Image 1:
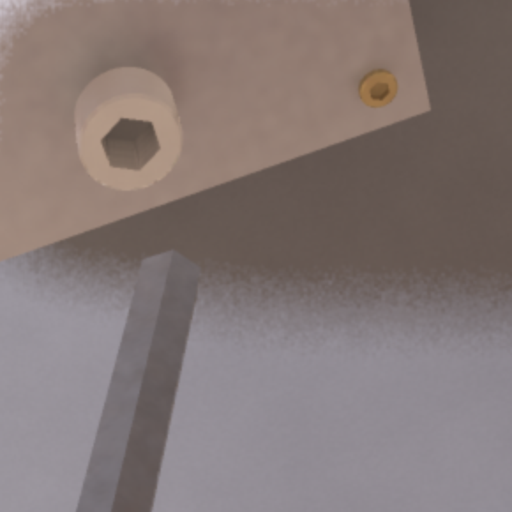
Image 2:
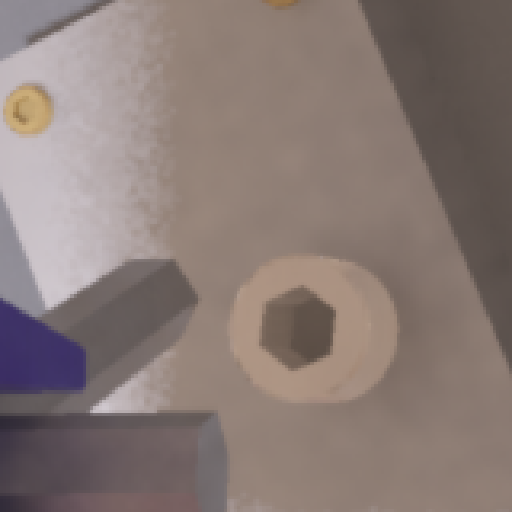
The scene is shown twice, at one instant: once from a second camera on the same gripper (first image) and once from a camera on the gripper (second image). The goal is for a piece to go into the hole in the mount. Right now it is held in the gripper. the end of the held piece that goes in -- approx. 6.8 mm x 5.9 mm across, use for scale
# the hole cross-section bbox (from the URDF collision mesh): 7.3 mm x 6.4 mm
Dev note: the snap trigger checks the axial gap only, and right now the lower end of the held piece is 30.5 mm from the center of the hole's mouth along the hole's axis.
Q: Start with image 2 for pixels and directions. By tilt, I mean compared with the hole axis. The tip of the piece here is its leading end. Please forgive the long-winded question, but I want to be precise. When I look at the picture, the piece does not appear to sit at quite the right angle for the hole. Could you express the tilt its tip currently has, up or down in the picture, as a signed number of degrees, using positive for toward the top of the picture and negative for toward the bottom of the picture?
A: +13°
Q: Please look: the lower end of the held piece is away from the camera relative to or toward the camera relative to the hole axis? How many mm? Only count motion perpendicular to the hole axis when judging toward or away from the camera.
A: 0.4 mm away
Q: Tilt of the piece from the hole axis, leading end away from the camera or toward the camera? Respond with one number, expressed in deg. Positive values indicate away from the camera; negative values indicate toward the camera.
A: 7
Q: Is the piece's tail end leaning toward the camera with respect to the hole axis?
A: yes
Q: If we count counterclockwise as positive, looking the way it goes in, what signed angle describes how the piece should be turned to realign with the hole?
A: 23°
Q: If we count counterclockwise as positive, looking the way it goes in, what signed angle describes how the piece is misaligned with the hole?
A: -23°
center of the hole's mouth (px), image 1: x=130, y=144
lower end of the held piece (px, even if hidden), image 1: x=170, y=275
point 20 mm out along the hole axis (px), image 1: x=148, y=226
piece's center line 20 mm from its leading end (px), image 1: x=140, y=402
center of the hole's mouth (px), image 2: x=297, y=328
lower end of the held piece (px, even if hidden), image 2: x=156, y=298
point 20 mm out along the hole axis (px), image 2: x=211, y=319
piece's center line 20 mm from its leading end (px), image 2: x=69, y=359
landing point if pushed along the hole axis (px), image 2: x=294, y=314
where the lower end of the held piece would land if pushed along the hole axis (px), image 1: x=140, y=142
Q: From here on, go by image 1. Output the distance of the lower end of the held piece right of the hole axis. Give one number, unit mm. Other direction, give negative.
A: 1.2
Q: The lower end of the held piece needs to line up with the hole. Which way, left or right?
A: left
